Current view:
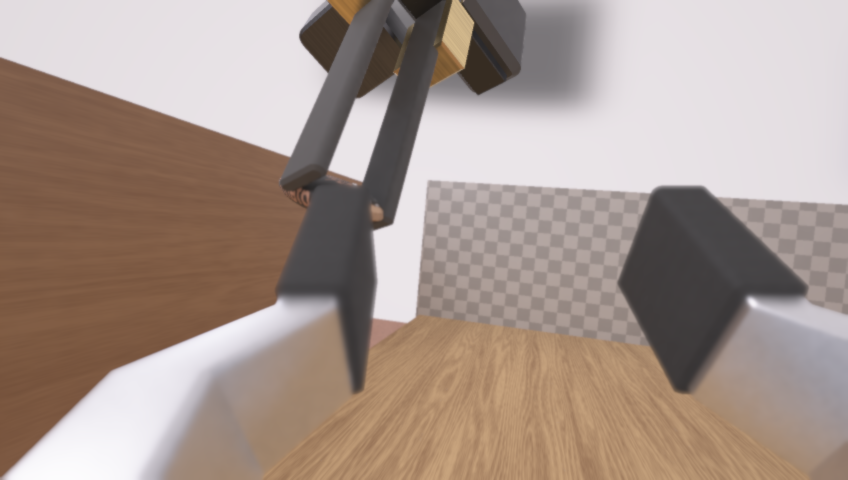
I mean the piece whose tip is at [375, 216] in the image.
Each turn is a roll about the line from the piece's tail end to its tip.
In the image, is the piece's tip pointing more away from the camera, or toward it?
Toward
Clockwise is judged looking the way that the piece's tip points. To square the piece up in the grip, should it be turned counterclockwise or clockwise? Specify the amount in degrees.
27 degrees counterclockwise
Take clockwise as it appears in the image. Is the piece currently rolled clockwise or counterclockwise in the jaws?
Counterclockwise
